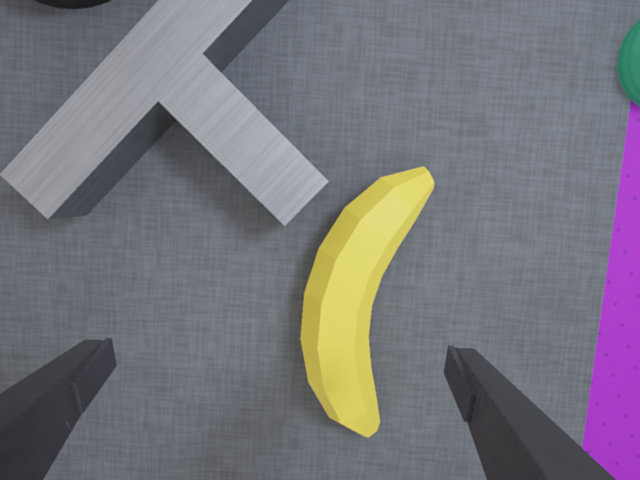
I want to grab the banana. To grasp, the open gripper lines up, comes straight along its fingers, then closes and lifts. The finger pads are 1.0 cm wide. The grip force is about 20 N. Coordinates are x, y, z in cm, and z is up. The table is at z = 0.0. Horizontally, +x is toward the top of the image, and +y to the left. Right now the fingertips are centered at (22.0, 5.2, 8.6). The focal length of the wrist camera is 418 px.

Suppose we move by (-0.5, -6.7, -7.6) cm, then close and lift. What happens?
A finger hits the banana on the way in.
